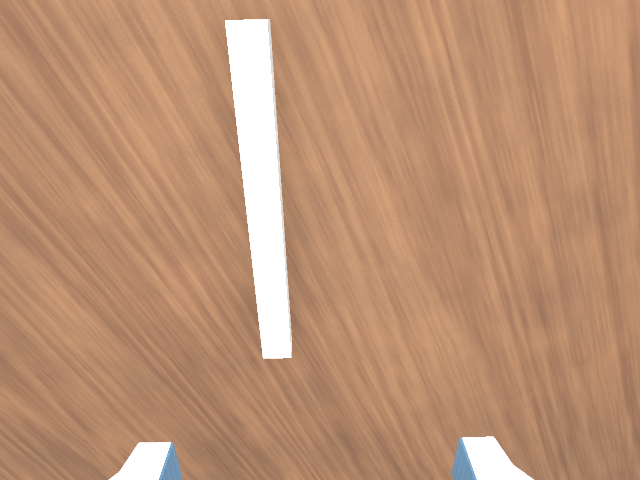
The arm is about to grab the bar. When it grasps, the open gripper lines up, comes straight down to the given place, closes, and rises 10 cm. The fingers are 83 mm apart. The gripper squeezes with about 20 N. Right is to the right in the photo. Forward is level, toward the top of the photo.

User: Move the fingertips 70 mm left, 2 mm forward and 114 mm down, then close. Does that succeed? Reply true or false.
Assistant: false
